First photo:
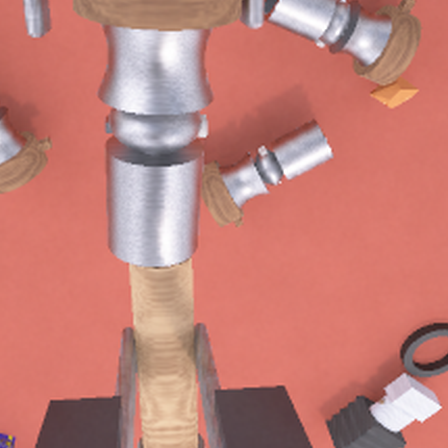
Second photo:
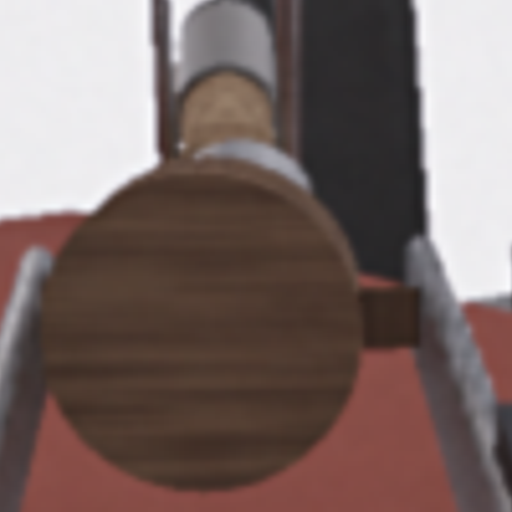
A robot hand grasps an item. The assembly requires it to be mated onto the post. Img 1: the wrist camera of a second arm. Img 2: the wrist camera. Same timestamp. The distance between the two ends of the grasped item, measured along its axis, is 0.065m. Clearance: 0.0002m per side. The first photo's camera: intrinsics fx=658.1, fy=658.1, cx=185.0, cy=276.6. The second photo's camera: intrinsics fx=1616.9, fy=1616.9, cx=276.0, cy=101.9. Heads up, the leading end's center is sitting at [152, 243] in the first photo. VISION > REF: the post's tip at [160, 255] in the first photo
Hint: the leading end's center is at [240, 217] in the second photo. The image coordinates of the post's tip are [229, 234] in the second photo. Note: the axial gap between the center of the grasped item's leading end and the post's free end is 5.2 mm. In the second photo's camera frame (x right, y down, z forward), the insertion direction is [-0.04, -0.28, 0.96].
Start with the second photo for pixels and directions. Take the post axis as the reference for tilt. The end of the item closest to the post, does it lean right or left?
It leans right.

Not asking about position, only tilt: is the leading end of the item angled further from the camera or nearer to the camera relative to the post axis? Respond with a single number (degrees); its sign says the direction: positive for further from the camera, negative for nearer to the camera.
+11

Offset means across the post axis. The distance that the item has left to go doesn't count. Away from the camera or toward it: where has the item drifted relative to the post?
Toward it

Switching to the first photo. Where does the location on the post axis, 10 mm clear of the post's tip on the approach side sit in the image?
[157, 217]

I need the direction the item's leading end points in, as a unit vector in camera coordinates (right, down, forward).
[-0.05, 0.83, 0.56]

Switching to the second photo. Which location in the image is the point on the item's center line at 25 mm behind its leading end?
[227, 253]

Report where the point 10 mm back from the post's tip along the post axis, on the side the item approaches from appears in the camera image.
[230, 261]

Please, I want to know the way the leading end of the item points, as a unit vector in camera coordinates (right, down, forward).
[0.04, -0.11, 0.99]

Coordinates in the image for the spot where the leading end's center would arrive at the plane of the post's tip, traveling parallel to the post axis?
[239, 204]

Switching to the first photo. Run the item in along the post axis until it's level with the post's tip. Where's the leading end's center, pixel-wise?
[154, 263]

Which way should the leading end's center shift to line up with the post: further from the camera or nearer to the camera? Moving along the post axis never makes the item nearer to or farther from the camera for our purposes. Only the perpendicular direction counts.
Further

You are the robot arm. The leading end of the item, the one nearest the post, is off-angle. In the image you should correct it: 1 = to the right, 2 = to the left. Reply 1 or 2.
1
